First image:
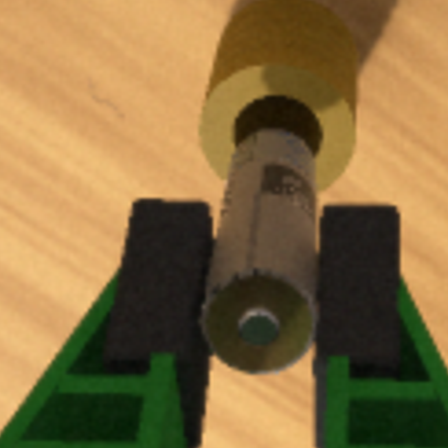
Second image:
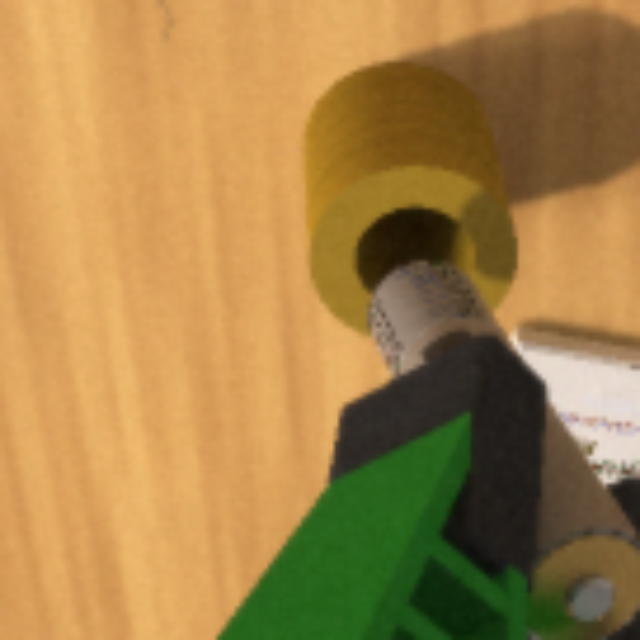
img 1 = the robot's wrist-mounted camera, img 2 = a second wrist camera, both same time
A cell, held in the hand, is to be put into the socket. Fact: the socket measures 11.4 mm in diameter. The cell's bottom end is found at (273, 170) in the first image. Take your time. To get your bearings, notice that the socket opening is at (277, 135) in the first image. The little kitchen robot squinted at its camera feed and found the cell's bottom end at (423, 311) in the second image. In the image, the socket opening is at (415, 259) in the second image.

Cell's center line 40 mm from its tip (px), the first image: (261, 306)
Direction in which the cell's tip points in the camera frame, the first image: [-0.07, -0.35, 0.93]
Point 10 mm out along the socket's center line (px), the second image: (423, 317)
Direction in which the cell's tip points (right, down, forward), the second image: [-0.39, -0.51, 0.77]
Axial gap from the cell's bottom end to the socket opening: 8.9 mm
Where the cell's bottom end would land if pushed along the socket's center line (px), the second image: (415, 259)
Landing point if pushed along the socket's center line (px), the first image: (277, 135)
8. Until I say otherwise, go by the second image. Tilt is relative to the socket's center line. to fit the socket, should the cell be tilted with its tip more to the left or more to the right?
right
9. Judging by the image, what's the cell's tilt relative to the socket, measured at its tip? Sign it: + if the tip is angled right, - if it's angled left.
-11°
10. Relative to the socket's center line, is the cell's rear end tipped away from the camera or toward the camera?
Toward
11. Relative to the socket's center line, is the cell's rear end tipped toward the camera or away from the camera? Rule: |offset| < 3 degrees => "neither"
Toward
